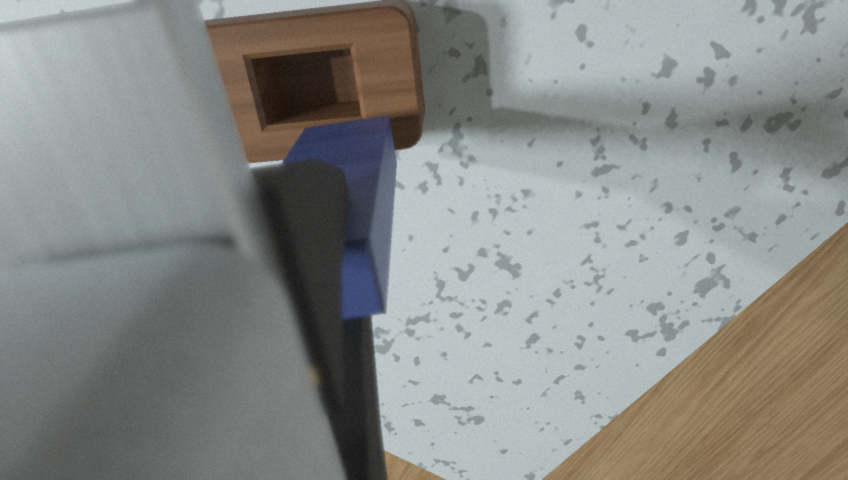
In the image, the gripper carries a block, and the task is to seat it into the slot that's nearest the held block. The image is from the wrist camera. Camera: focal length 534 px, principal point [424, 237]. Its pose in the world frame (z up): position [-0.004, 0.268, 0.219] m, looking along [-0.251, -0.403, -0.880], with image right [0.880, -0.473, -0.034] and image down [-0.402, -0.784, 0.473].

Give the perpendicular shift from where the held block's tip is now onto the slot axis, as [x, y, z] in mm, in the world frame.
[-7.4, 20.6, 0.0]
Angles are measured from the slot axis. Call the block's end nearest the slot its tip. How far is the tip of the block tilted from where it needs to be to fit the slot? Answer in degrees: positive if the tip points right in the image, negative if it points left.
-3°
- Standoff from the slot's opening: 13 mm
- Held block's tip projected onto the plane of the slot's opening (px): [357, 133]
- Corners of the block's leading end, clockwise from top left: [308, 129], [386, 117], [394, 160], [318, 171]
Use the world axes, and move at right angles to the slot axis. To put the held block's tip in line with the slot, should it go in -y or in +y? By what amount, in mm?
+y, 21 mm
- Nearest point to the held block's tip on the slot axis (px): [296, 98]
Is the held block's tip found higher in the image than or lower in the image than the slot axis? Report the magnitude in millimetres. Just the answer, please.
Lower, 15 mm
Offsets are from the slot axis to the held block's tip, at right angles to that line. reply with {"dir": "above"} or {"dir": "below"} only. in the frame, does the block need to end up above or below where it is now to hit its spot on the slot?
{"dir": "above"}
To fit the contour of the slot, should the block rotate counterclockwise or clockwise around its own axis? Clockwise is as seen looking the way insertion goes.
Clockwise
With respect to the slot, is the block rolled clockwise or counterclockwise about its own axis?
Counterclockwise
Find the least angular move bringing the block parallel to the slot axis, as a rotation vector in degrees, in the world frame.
[0, -4, 0]
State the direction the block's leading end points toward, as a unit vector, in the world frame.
[-0.06, 0.00, -1.00]
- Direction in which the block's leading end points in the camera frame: [-0.02, -0.45, 0.89]
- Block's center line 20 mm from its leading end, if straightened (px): [341, 167]
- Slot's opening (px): [306, 89]
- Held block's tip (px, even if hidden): [352, 145]
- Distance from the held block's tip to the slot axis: 22 mm
